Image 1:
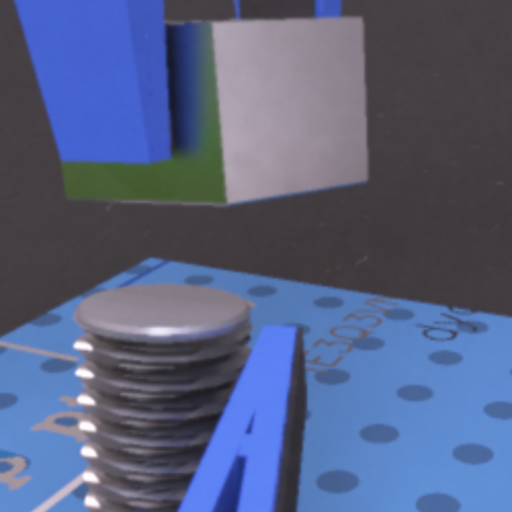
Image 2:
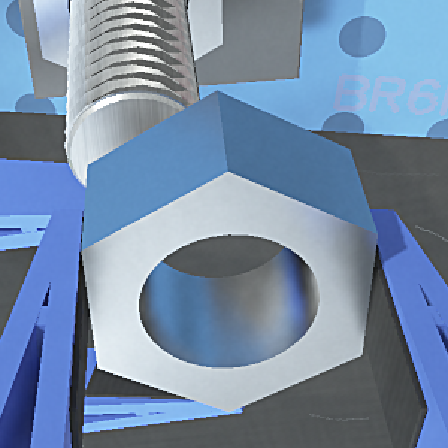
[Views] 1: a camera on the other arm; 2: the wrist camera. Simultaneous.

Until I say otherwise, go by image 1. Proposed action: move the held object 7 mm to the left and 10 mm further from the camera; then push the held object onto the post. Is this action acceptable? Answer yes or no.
No. That move goes the wrong way. Tilt the held object's rear end 4 degrees to the right, pivoting on its leading end. Shift the held object 7 mm to the left and 10 mm nearer to the camera. Then guide it straight on.

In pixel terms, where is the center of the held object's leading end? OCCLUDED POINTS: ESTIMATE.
(216, 179)

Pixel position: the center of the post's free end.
(164, 304)

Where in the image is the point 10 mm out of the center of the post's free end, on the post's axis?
(162, 230)

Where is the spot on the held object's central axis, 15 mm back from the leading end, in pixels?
(206, 64)

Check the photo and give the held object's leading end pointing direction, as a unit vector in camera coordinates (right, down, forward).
[0.03, 0.93, 0.37]

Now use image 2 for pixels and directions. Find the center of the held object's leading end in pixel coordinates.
(218, 216)

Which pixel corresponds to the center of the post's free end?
(136, 154)

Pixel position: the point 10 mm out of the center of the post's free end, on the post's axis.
(138, 192)

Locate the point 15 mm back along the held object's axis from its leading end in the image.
(225, 280)

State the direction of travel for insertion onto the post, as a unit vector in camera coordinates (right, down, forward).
[-0.03, -0.71, 0.71]

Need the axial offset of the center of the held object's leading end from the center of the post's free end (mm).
15 mm

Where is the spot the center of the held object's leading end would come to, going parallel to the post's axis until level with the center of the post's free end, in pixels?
(209, 157)

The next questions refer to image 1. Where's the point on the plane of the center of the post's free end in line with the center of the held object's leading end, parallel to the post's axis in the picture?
(217, 286)

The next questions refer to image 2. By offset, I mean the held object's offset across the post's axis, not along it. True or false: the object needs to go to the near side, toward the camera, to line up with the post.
True

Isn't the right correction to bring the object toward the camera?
Yes
